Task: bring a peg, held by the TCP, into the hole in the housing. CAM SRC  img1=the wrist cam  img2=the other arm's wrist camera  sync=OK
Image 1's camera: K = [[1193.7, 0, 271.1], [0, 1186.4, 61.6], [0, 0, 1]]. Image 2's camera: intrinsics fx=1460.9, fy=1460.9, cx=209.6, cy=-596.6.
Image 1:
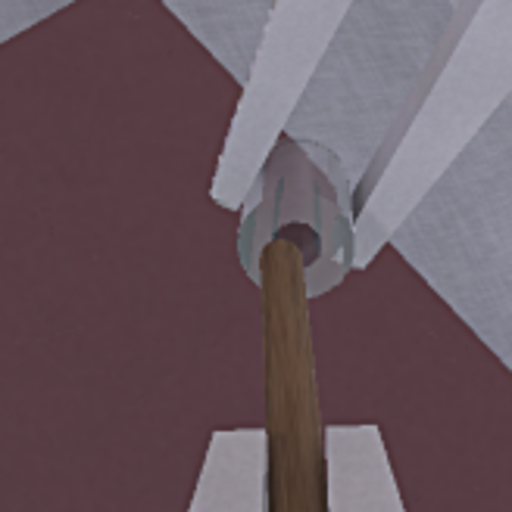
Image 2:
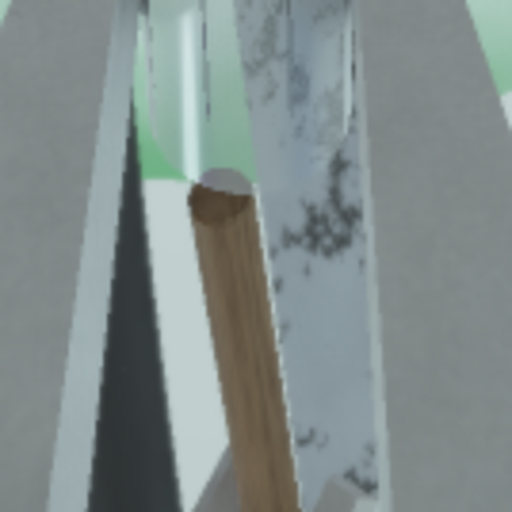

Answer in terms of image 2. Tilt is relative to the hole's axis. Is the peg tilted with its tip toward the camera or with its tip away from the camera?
It's tilted 1.6° with its tip toward the camera.
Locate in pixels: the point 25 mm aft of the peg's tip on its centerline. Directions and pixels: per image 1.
(288,357)
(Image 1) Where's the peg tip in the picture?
(280,257)
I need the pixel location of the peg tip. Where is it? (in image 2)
(220,194)
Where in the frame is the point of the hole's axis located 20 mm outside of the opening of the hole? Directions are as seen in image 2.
(255,278)
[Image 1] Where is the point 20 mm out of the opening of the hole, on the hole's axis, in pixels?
(294,307)
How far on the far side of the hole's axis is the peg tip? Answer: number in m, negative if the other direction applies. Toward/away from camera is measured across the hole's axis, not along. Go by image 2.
-0.001
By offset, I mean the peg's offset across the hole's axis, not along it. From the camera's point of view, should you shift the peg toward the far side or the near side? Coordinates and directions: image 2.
The far side
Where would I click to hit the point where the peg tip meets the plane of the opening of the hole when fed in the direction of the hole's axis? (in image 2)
(217,115)
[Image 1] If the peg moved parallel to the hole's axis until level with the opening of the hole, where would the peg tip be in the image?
(282,232)
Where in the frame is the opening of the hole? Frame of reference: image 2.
(249,107)
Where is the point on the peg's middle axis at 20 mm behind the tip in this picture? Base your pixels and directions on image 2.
(245,349)
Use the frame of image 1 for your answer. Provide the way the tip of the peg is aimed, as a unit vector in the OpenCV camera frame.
[-0.03, -0.30, 0.95]
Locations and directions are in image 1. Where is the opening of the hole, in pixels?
(296,245)
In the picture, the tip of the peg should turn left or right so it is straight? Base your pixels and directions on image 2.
right
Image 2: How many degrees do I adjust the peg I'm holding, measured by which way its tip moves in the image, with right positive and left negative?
4.6°
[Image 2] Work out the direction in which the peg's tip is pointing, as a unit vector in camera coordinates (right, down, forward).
[-0.11, -0.91, -0.39]
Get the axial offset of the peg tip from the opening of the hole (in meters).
0.009
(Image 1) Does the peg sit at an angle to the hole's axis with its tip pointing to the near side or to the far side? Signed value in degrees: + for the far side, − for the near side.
-3.6
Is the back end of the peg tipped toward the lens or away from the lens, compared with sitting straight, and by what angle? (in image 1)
Away from the lens, 3.6°
